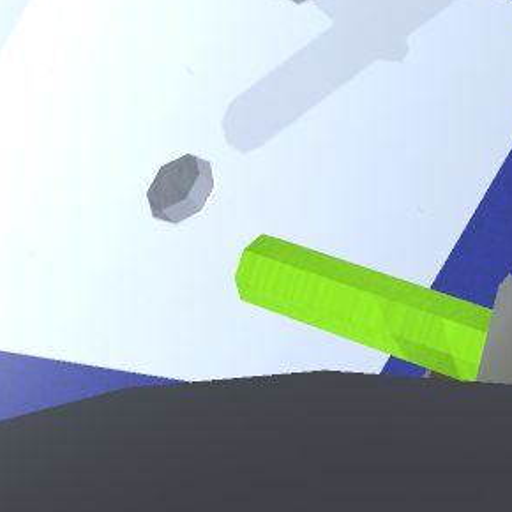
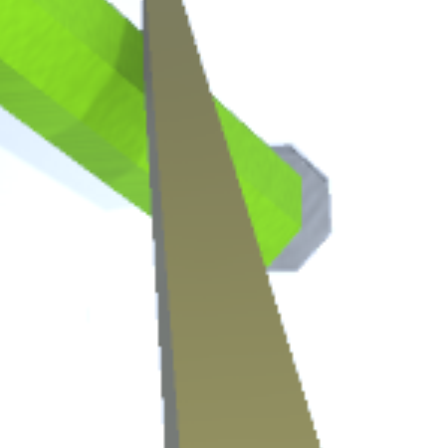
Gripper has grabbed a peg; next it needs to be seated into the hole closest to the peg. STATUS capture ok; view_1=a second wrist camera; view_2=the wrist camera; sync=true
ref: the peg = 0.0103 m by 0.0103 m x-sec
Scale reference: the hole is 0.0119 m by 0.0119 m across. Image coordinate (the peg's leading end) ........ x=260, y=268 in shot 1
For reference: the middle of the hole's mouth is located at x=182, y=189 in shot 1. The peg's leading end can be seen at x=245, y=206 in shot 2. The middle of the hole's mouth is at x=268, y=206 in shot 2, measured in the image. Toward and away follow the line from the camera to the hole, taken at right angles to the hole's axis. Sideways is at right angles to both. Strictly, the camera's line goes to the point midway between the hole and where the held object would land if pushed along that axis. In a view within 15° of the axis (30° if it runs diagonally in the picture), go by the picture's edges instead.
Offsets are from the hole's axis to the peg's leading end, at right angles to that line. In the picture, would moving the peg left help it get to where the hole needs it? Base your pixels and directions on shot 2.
Yes

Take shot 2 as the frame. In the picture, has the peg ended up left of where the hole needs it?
No

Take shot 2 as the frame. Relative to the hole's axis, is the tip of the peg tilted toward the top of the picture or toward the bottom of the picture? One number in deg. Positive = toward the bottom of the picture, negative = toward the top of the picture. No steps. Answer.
8.3

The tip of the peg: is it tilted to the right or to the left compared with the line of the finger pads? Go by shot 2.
right

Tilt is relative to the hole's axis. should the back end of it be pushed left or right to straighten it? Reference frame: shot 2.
right

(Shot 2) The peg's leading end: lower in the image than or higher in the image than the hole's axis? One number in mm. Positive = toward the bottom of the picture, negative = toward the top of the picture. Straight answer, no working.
4.3
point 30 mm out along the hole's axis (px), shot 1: x=290, y=277
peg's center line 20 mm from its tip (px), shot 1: x=368, y=306
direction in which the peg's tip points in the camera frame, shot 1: [-0.87, -0.28, 0.41]
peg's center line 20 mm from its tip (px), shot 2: x=153, y=131
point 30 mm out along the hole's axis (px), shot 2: x=232, y=151
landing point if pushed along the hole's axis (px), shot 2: x=277, y=251
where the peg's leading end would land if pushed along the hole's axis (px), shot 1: x=160, y=186

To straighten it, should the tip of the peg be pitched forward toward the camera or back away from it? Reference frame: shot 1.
The tip should be pitched back away from the camera.

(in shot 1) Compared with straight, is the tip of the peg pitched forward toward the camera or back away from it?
The tip is pitched forward toward the camera.
